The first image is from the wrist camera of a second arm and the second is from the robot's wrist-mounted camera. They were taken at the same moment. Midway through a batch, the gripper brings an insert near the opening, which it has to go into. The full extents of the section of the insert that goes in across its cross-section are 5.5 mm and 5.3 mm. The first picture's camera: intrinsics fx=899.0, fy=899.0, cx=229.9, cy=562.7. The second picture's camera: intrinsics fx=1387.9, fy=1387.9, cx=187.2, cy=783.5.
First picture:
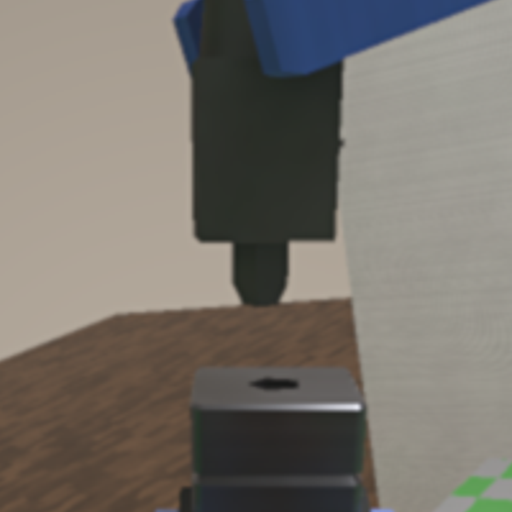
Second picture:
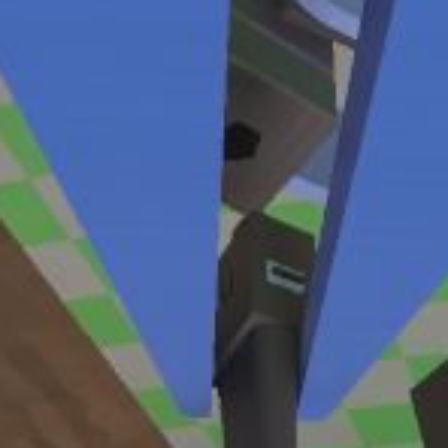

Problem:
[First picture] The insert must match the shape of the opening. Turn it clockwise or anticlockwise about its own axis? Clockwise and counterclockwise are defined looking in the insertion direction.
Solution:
Clockwise

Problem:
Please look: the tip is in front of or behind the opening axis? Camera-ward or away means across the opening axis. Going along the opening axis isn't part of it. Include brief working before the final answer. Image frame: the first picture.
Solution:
The first picture: tip at (260, 304), opening at (275, 384)
The second picture: tip at (256, 221), opening at (237, 142)
Let g be the gap along the axis, d the offset away from the first picture's camera, and s the offset to the right in the first picture
s ≈ -1.6 mm
In the first picture it looks 7.6 mm out along the axis: 0.97 g + 0.23 d = 7.6
In the second picture it looks 2.1 mm across the axis (right is positive): -0.79 d + 0.61 s = 2.1
Solving: g = 8.8 mm, d = -3.9 mm
Final answer: In front
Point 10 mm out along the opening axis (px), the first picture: (277, 285)
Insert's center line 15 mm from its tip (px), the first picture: (263, 134)
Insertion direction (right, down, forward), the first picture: [0.00, 0.91, 0.42]
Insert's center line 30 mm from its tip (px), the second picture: (259, 427)
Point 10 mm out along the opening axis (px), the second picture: (238, 204)
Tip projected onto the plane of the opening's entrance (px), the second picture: (255, 167)
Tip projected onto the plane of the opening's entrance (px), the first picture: (259, 392)
